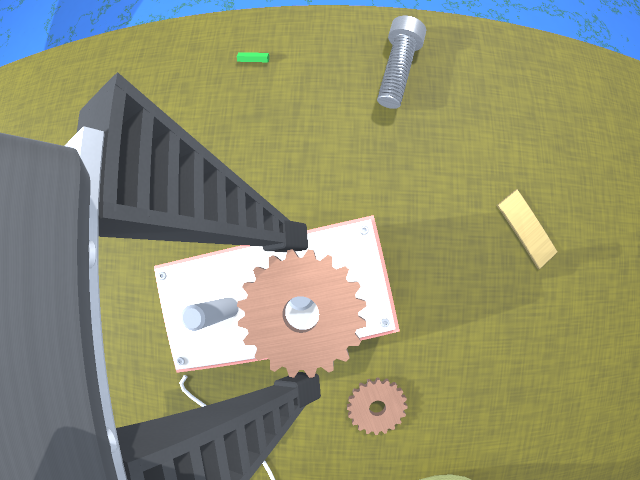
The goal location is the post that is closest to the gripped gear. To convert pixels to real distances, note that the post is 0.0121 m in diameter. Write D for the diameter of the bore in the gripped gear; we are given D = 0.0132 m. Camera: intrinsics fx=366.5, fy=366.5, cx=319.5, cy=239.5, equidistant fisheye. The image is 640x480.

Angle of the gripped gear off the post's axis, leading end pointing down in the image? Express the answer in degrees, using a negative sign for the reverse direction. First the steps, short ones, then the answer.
Leading end at (302, 312)
10 mm back along its center line: (300, 315)
If it were straight, that would be at (299, 315)
The difference has a component of 0.0 px up in the image
At about 2.82 px/mm, that's 0.0 / 2.82 = 0.0 mm
Its back end leans asin(0.0 / 10) = 0° that way
So: 0
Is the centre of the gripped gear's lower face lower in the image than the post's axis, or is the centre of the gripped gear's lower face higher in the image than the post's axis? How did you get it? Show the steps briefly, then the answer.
Leading end at (302, 312), post at (300, 296)
Gap along the axis ≈ 18.5 mm
Pushed straight on, it lands at (307, 307)
Its miss has a component of 10.9 px down in the image
Scale that way ≈ 2.33 px/mm
Offset = 10.9 / 2.33 = 4.7 mm
So: lower
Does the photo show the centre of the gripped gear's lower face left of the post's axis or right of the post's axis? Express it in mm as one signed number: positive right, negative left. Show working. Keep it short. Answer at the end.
Leading end at (302, 312), post at (300, 296)
Gap along the axis ≈ 18.5 mm
Pushed straight on, it lands at (307, 307)
Its miss has a component of 6.9 px right
Scale that way ≈ 2.33 px/mm
Offset = 6.9 / 2.33 = 3.0 mm
So: 3.0
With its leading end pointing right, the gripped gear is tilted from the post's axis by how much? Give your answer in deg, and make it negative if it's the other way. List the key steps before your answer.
Leading end at (302, 312)
10 mm back along its center line: (300, 315)
If it were straight, that would be at (299, 315)
The difference has a component of 0.5 px right
At about 2.84 px/mm, that's 0.5 / 2.84 = 0.2 mm
Its back end leans asin(0.2 / 10) = 1° that way, so its leading end points left
So: -1
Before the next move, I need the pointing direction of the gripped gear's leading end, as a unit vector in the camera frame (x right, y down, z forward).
[0.04, 0.09, 1.00]
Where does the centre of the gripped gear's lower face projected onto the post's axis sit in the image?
(294, 300)
